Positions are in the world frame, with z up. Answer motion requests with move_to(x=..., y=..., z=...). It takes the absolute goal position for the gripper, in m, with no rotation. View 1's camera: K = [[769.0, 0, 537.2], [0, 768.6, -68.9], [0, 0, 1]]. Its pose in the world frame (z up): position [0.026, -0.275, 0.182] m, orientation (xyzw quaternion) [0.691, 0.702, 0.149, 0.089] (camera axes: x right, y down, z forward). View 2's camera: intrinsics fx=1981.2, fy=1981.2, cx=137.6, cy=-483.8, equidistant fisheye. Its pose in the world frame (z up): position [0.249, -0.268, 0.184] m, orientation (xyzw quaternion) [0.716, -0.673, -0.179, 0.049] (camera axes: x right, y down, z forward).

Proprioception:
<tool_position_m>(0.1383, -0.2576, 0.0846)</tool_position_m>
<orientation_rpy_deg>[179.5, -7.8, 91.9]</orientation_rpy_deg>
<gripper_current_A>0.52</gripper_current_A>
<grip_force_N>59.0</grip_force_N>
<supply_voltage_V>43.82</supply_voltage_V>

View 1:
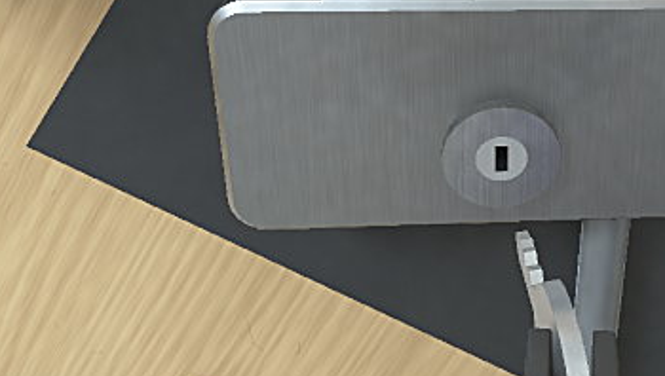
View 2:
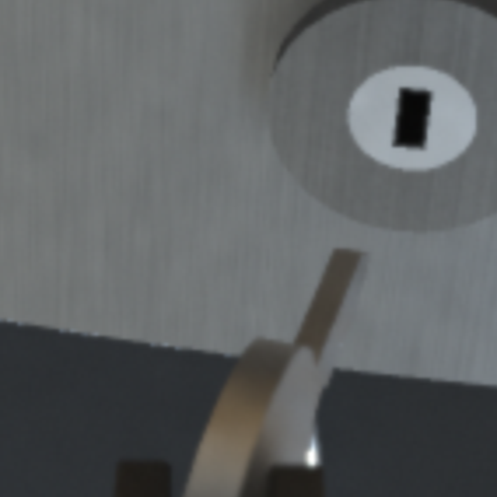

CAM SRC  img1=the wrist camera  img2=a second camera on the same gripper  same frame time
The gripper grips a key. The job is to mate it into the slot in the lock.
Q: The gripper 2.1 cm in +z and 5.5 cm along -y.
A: move_to(x=0.1383, y=-0.3126, z=0.1056)
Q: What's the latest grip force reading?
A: 59.0 N
